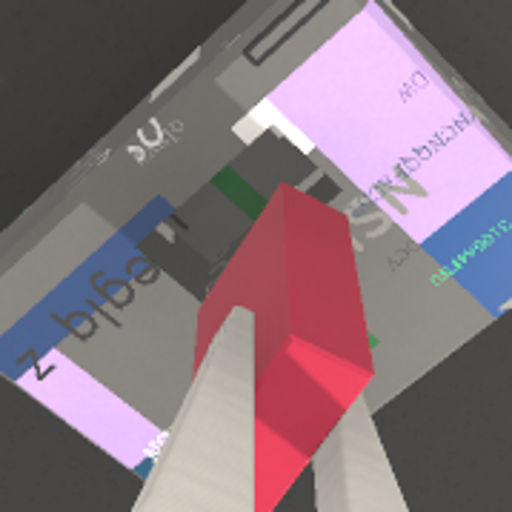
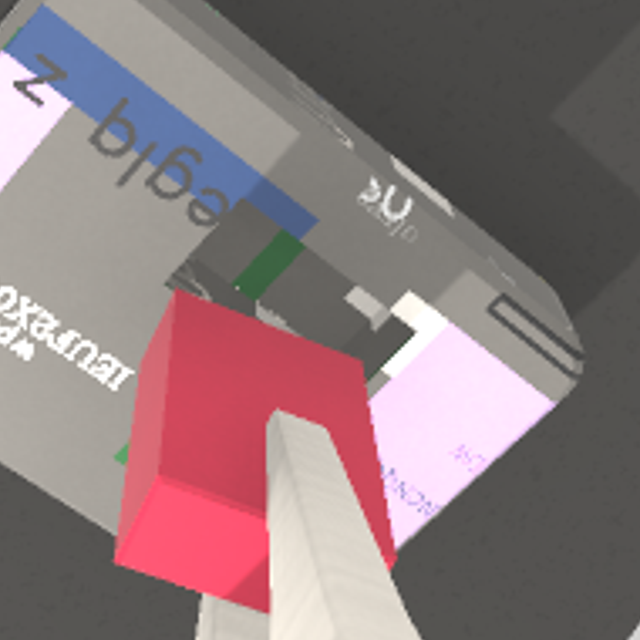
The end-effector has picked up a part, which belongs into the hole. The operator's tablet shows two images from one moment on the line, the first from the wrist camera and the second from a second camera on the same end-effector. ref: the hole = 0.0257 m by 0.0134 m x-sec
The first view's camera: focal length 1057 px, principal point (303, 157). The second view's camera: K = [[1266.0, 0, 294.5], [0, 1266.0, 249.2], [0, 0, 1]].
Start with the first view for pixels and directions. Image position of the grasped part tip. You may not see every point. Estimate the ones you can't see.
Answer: (271, 261)
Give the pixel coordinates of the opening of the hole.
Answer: (238, 218)
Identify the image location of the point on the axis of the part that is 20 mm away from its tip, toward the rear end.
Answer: (274, 349)
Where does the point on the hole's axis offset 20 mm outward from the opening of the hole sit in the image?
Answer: (235, 300)
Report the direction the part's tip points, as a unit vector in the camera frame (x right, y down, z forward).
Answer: [-0.04, -0.42, 0.91]
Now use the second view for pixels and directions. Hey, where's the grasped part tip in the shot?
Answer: (251, 359)
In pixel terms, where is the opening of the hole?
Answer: (292, 308)
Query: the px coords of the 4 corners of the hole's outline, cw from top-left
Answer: (242, 196), (417, 332), (338, 410), (163, 283)
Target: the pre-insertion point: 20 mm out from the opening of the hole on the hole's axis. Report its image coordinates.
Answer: (300, 404)
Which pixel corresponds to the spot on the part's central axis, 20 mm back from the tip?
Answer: (253, 463)
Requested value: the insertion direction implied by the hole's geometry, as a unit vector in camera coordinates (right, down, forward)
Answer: [-0.04, -0.42, 0.91]
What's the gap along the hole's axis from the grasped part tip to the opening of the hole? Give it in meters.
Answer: 0.0027 m
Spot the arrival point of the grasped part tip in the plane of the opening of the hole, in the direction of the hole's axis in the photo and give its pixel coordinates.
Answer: (251, 347)
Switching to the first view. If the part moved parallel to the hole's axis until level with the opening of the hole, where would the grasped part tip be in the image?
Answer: (271, 251)
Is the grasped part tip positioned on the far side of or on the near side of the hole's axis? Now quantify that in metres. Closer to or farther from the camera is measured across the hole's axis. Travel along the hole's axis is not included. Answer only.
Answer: Far side, 0.0050 m
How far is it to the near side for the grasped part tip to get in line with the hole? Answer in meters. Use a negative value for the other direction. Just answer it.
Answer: +0.0050
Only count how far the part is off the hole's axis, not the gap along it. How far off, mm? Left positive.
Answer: -4.4 mm
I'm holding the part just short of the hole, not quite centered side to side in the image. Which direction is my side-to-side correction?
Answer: Leftward.
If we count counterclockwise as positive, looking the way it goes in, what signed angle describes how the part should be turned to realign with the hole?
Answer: -15.7°
